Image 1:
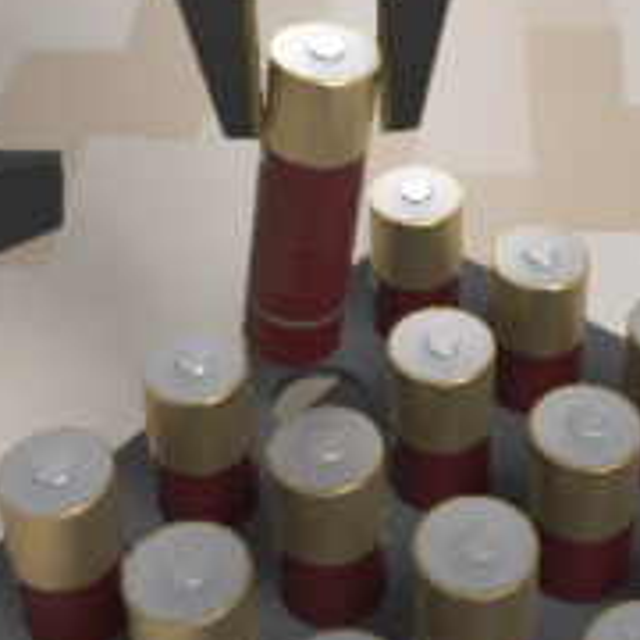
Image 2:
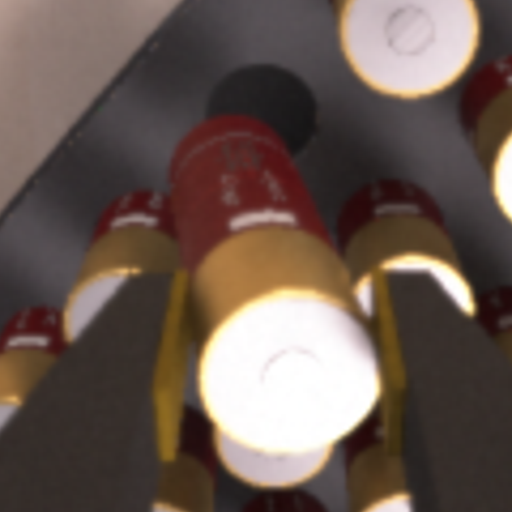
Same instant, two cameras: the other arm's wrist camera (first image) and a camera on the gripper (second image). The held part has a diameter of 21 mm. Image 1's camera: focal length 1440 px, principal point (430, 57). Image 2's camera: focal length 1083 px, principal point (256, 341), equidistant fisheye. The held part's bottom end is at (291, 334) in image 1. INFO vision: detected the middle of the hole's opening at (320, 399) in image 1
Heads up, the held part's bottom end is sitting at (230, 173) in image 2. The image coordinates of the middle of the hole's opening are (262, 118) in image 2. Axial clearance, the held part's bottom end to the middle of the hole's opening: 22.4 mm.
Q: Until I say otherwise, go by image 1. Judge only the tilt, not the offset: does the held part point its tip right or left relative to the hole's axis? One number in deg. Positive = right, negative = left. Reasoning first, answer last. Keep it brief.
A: Tip at (291, 334)
50 mm back along its center line: (315, 139)
If it were straight, that would be at (278, 140)
The difference has a component of 36.8 px right
At about 5.2 px/mm, that's 36.8 / 5.2 = 7.1 mm
Its back end leans asin(7.1 / 50) = 8° that way, so its tip points left
So: -8
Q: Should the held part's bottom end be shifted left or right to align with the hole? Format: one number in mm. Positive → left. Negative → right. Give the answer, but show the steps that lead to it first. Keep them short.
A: Tip at (291, 334), hole at (320, 399)
Gap along the axis ≈ 22.4 mm
Pushed straight in, it lands at (296, 410)
Its miss has a component of 24.2 px left
Scale that way ≈ 4.55 px/mm
Offset = 24.2 / 4.55 = 5.3 mm
So: -5.3
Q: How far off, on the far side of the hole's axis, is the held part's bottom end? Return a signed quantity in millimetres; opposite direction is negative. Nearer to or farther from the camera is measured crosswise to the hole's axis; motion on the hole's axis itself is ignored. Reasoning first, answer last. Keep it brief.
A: Image 1: tip at (291, 334), hole at (320, 399)
Image 2: tip at (230, 173), hole at (262, 118)
Let g be the gap along the axis, d the offset away from image 1's camera, and s the offset to the right in image 1
s ≈ -5.3 mm
In image 1 it looks 13.8 mm out along the axis: 0.7 g + 0.71 d + 0.01 s = 13.8
In image 2 it looks 9.5 mm out along the axis: 0.29 g - 0.95 d - 0.1 s = 9.5
Solving: g = 22.4 mm, d = -2.6 mm
So: -2.6
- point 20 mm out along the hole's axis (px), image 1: (316, 331)
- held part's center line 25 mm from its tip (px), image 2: (246, 227)
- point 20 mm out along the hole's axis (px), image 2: (260, 152)
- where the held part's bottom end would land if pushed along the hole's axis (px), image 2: (234, 133)
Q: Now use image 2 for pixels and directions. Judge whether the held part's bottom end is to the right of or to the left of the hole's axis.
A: left
